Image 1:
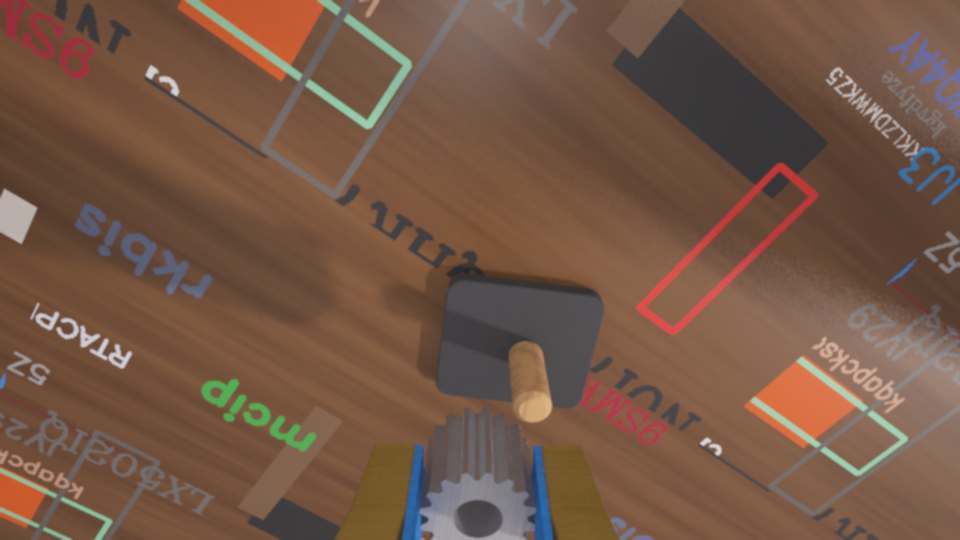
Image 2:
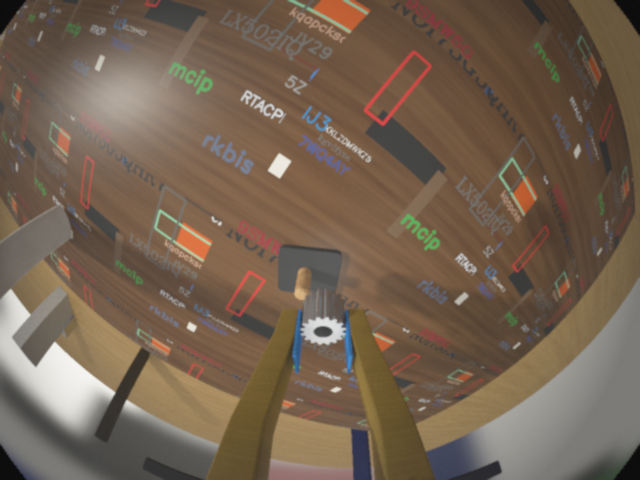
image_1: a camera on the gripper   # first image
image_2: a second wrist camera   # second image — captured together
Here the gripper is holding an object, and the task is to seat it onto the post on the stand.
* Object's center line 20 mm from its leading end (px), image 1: x=477, y=511
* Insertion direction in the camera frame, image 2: [0.02, -0.46, 0.89]
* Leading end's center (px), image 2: x=323, y=303
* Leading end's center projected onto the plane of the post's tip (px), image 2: x=323, y=292
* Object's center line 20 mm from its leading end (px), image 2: x=323, y=328
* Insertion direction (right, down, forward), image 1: [0.02, -0.42, 0.91]
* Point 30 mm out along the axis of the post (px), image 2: x=297, y=330
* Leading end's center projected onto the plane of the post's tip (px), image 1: x=477, y=420

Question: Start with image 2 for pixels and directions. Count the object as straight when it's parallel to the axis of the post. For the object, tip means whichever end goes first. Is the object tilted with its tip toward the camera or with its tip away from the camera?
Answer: It's tilted 2° with its tip toward the camera.
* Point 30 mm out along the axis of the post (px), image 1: x=544, y=501
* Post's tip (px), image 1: x=532, y=410
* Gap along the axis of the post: 10.7 mm

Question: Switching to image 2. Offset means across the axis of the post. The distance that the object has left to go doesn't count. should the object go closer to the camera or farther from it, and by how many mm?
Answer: farther from the camera, 4.5 mm

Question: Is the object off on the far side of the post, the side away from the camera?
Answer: No
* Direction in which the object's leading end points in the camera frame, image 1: [0.01, -0.38, 0.93]
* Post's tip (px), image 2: x=301, y=295
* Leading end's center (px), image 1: x=477, y=448
